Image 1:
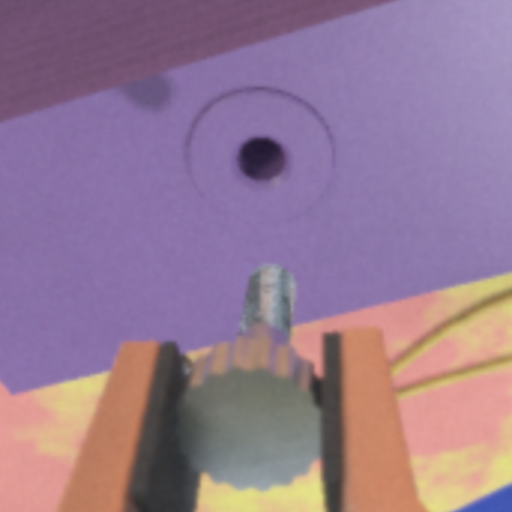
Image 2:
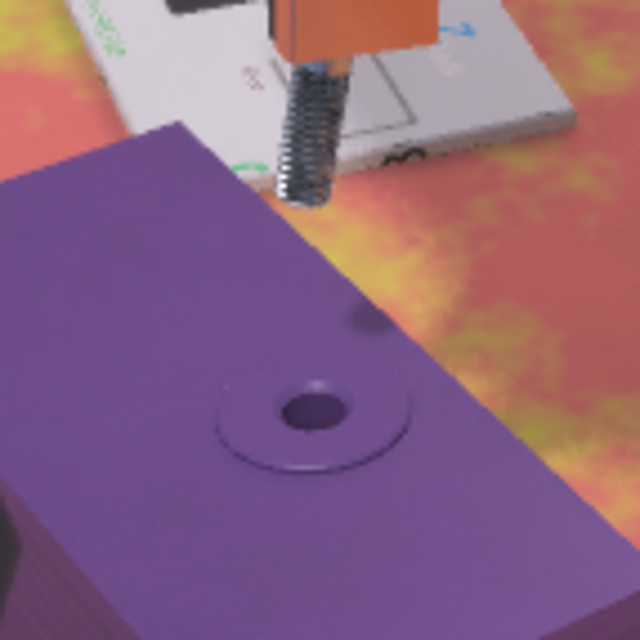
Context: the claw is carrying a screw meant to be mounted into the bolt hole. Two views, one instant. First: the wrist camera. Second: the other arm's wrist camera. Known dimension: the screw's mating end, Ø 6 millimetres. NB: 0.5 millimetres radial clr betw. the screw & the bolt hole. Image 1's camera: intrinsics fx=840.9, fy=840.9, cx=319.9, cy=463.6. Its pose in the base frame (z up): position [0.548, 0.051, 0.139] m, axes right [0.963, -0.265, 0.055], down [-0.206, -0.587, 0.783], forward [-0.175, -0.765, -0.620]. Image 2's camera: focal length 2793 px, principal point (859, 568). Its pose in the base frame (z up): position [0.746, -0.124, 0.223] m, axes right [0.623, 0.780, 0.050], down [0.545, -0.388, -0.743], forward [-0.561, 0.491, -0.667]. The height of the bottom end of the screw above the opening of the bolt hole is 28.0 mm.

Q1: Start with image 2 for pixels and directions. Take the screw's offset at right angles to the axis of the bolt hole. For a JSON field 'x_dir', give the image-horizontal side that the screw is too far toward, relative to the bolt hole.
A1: right

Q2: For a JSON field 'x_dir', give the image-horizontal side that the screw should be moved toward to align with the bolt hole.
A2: left

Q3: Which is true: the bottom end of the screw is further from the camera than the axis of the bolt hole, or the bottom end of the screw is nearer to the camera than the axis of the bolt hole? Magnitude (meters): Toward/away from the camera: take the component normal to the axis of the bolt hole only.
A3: Nearer, 0.0008 m

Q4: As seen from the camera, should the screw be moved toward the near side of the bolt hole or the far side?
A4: far

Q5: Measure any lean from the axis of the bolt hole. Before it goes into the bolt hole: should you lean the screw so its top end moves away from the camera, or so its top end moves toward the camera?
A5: toward

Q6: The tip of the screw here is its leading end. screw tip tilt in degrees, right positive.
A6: -13

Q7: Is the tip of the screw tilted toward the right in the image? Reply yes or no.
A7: no
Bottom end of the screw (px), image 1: (272, 285)
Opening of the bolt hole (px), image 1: (261, 163)
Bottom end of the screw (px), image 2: (301, 196)
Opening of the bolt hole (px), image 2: (313, 405)
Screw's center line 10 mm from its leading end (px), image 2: (315, 108)
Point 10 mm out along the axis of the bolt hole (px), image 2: (306, 332)
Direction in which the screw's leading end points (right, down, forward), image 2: [-0.24, 0.82, 0.52]
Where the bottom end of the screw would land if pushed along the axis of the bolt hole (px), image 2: (322, 409)
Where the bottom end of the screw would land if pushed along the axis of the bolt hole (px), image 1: (268, 158)

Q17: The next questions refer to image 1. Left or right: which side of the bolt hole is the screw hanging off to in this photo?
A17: right

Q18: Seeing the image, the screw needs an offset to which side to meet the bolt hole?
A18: The left
